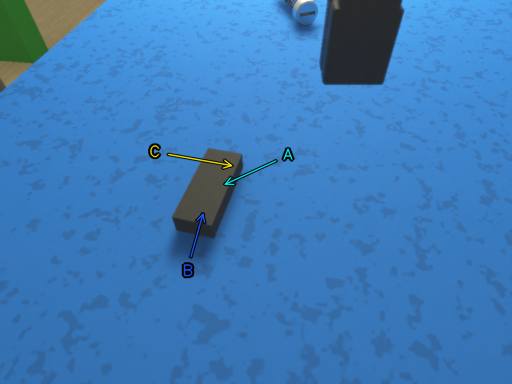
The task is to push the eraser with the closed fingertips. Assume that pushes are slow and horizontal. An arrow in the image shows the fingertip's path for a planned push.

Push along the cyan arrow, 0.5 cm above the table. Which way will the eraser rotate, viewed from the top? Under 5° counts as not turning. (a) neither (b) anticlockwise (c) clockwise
b

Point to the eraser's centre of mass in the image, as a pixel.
(210, 189)
